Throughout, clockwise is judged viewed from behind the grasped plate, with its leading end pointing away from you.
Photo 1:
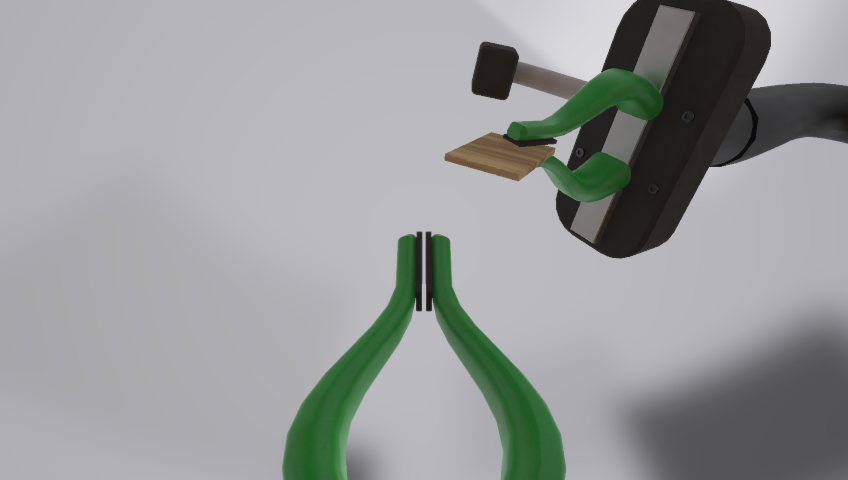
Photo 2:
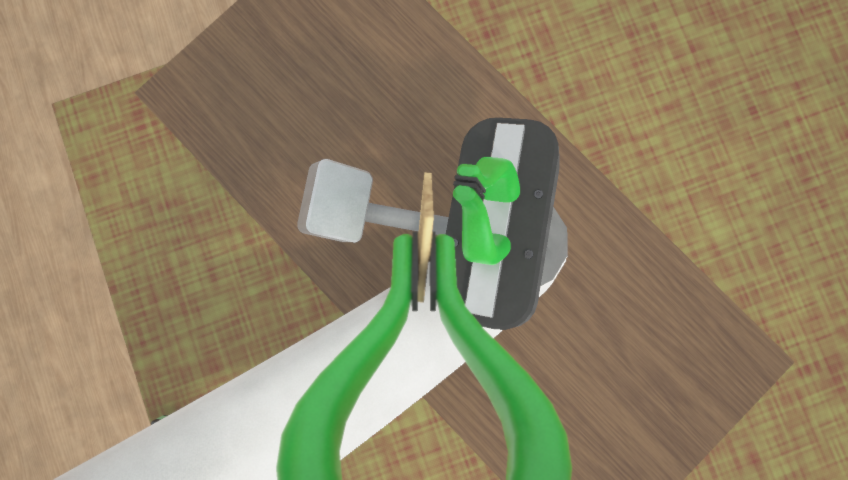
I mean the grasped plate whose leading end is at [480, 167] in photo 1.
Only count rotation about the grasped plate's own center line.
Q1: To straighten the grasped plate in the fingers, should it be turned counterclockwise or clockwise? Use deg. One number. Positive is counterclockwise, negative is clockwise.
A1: 5

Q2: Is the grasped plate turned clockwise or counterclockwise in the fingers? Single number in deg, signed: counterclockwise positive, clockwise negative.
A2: -5
